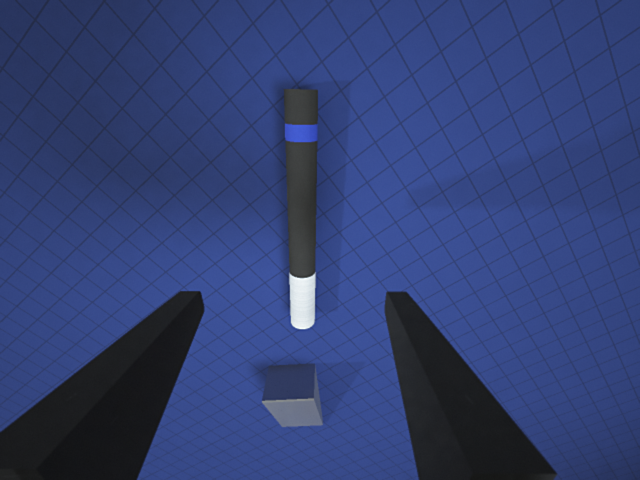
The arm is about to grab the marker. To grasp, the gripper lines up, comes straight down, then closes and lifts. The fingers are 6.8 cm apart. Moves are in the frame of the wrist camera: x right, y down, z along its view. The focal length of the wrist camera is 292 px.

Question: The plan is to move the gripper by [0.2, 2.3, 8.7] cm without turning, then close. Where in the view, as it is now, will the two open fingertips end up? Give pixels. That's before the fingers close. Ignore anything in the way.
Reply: [257, 306] and [359, 307]

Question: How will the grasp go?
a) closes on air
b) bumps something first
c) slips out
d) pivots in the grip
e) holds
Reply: e

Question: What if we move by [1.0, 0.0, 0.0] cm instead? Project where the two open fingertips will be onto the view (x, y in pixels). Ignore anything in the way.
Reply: [230, 300] and [412, 300]

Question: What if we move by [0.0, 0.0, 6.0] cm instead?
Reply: [244, 278] and [361, 278]

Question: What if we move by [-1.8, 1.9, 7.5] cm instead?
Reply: [222, 305] and [330, 305]

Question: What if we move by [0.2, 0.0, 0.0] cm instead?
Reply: [208, 300] and [390, 300]
